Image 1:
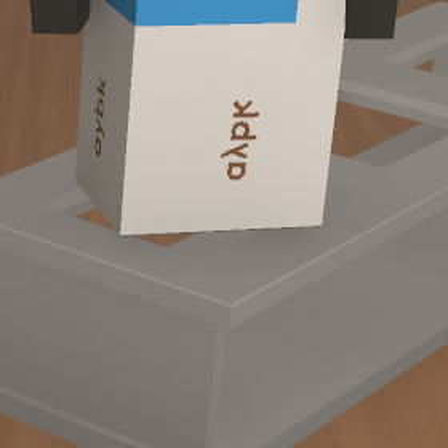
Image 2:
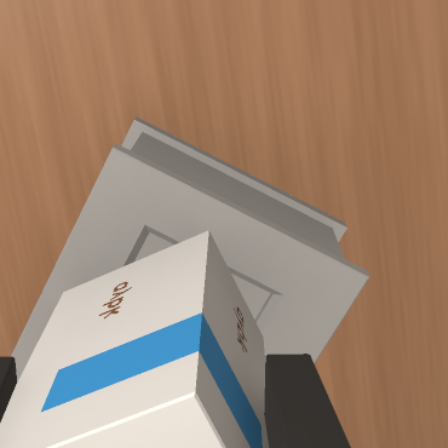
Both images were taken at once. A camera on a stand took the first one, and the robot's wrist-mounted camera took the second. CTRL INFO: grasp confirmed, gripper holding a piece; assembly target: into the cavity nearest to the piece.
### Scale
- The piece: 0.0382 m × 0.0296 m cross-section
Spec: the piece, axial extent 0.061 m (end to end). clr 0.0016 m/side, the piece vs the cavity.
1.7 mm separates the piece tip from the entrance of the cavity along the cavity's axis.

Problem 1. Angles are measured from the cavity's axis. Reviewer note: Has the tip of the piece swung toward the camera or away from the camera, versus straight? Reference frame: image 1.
The tip has swung 2° toward the camera.
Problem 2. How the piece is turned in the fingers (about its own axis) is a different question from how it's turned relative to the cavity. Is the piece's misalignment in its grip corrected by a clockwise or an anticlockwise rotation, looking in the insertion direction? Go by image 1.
Clockwise
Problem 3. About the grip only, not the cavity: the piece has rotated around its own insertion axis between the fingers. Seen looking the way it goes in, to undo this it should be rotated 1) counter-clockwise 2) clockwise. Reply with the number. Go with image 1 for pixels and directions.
2
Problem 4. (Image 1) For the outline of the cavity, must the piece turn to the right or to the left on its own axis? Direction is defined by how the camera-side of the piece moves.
right
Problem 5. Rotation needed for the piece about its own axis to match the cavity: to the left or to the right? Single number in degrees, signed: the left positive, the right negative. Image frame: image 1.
-37
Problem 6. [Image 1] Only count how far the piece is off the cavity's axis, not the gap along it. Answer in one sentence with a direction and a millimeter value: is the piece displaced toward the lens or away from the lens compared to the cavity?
It is displaced 6.9 mm toward the lens.
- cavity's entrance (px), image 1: (188,199)
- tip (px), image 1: (195,204)
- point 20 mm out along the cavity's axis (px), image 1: (198,98)
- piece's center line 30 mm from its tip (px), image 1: (209,46)
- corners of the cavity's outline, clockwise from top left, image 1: (54,205), (178,151), (319,193), (200,253)
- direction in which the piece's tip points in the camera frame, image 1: [-0.03, 0.90, 0.43]
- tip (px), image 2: (163,313)
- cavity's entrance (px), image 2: (172,336)
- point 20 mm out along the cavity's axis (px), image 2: (163,383)
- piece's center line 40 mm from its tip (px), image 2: (141,424)
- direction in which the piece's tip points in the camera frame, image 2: [0.08, -0.27, 0.96]
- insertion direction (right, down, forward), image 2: [0.09, -0.24, 0.97]
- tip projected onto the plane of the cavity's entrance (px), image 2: (163,310)
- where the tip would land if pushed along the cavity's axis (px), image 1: (194,213)
